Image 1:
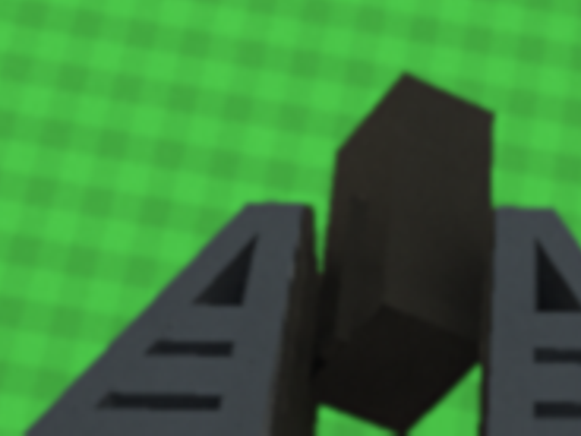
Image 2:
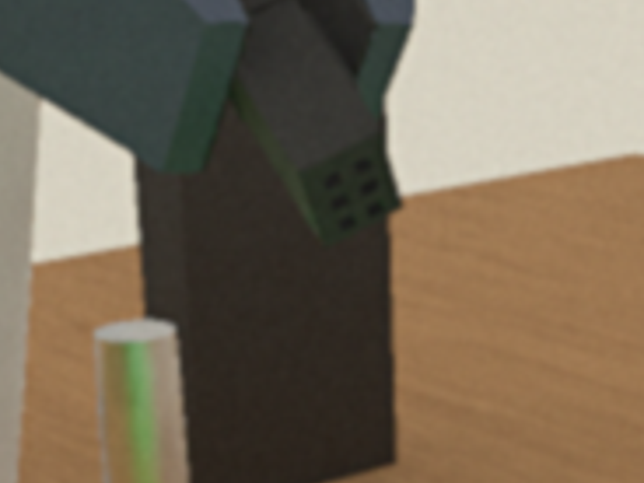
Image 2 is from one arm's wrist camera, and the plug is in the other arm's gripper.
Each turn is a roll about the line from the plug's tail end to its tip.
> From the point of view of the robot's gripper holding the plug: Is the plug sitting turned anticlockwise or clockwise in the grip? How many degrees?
Clockwise, 32 deg

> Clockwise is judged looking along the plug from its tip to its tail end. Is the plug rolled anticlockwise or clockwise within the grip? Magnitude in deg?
Anticlockwise, 32 deg

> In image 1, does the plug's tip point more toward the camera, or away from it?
Away
